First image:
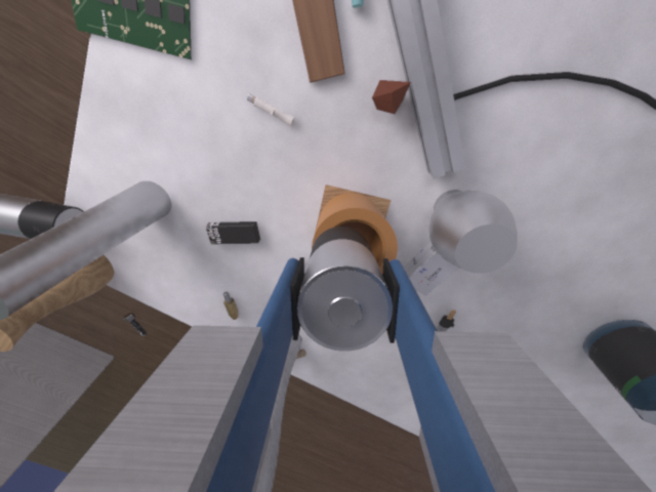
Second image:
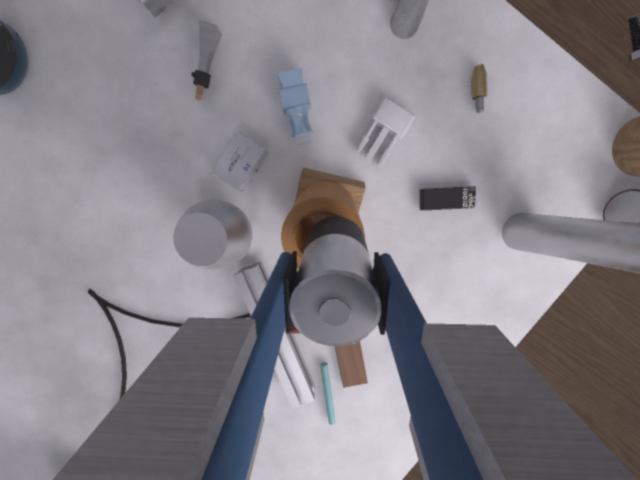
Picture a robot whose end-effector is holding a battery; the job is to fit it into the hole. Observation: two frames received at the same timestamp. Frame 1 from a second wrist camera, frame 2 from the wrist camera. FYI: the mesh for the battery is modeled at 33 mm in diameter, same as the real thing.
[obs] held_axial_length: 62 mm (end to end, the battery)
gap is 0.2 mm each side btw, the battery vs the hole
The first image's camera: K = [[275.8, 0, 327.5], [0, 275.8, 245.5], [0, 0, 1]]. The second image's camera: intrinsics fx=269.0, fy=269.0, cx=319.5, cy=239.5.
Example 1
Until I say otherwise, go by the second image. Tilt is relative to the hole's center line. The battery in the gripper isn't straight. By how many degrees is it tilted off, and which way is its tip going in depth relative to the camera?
2.1°, tip toward the camera

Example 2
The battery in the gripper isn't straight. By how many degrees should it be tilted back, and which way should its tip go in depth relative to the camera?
2.1°, tip away from the camera

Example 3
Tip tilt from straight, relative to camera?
2.1° toward the camera.

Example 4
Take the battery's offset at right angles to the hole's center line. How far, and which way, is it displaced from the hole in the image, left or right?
8 mm right

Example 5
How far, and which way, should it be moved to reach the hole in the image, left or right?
8 mm left

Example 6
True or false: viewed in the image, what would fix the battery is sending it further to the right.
False
